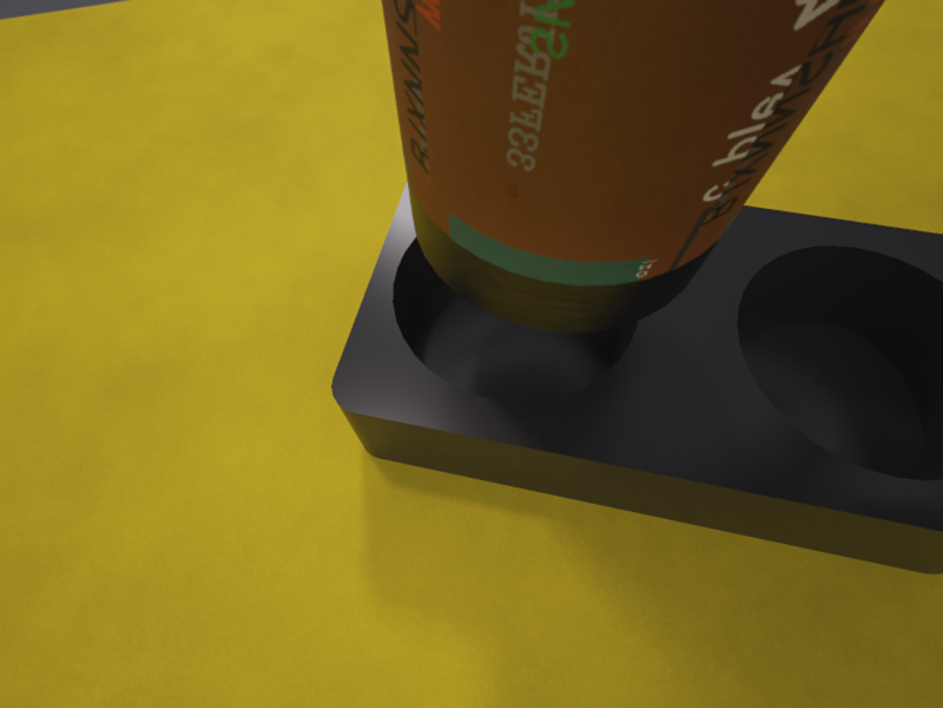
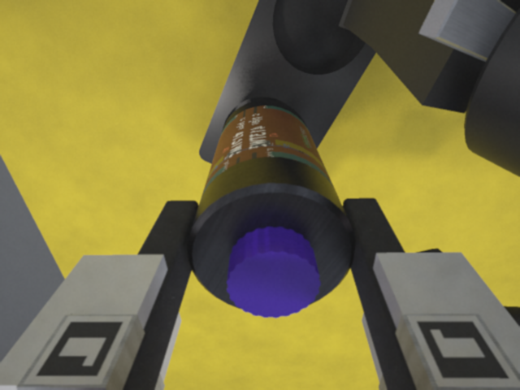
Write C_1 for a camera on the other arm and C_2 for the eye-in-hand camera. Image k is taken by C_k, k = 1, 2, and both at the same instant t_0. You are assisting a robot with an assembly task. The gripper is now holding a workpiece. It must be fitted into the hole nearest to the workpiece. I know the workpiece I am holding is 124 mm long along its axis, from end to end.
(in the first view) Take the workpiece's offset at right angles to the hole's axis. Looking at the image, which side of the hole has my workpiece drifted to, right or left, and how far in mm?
Right, 7 mm
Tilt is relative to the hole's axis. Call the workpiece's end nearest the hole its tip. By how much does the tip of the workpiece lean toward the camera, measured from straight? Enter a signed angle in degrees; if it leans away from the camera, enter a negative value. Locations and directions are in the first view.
-2°
